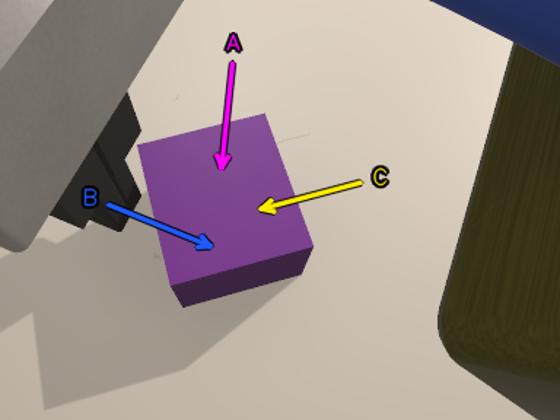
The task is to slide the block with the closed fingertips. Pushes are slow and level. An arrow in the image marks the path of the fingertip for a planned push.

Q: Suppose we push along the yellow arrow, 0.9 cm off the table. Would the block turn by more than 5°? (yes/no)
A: no
